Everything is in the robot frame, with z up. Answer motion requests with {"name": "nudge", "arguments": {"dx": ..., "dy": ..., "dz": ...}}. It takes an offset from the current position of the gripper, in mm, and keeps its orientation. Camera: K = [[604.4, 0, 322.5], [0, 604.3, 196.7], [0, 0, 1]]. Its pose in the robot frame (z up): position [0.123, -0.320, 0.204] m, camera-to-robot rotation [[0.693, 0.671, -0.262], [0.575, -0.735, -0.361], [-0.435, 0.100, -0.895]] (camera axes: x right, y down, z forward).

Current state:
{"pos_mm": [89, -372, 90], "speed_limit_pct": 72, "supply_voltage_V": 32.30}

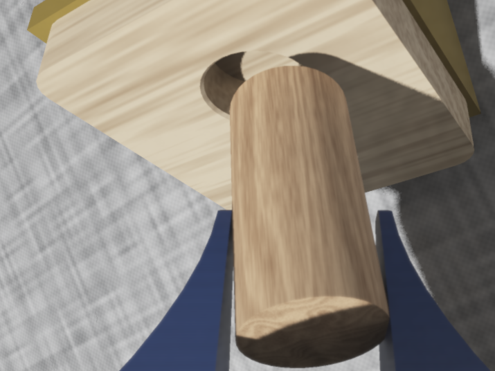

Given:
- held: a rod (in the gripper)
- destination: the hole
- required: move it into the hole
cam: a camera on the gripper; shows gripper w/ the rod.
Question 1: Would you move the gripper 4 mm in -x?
{"name": "nudge", "arguments": {"dx": -4, "dy": 0, "dz": 0}}
